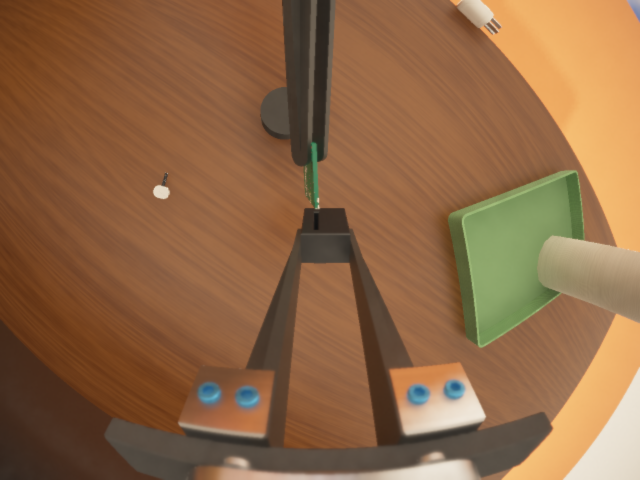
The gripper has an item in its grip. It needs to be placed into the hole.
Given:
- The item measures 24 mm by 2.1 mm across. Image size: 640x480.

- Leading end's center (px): (311, 201)
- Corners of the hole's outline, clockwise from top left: (314, 212), (318, 212), (318, 229), (313, 229)

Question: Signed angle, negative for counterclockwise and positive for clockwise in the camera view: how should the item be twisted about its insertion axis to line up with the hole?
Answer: 14°
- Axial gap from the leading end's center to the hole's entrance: 8.6 mm
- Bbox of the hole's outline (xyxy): [313, 212, 318, 229]
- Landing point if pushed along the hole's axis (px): (311, 216)

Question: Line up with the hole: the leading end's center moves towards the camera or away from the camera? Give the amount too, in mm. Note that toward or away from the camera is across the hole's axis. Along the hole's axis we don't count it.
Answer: Towards, 4.8 mm

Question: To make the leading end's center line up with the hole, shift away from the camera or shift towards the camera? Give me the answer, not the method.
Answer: Towards

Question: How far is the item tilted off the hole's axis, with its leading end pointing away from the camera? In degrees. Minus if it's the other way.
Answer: 0

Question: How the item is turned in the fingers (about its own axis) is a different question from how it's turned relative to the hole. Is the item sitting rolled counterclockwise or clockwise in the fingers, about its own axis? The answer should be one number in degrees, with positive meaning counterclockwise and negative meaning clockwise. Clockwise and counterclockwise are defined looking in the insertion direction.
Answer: -32
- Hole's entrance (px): (316, 220)
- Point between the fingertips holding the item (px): (309, 163)

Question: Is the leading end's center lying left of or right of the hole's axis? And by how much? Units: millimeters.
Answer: Left, 2.2 mm

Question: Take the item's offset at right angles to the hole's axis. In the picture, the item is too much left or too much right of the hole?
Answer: Too much left
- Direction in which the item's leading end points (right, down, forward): [0.04, 0.90, 0.44]
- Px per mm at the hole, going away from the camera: 0.7
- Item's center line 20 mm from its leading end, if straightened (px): (311, 164)

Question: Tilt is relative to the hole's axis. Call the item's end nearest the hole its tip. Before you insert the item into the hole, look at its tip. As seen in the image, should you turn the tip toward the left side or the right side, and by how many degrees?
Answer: The left side, 2 degrees

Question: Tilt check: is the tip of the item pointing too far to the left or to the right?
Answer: right
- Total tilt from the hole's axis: 2°
